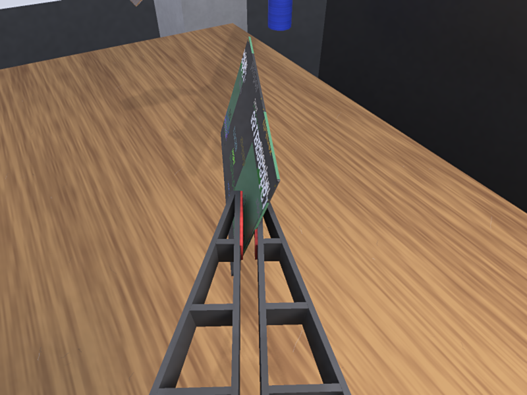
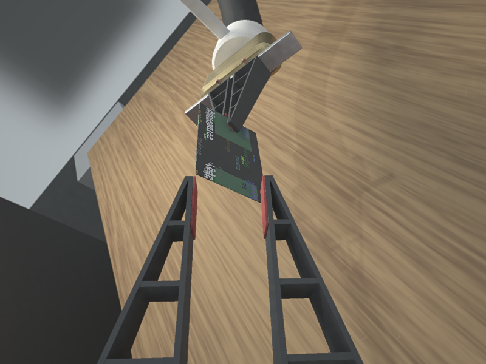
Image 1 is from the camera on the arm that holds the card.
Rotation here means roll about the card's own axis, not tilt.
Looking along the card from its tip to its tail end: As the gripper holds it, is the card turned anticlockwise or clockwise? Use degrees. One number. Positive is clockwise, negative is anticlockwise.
-16
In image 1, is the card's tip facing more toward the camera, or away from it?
Away
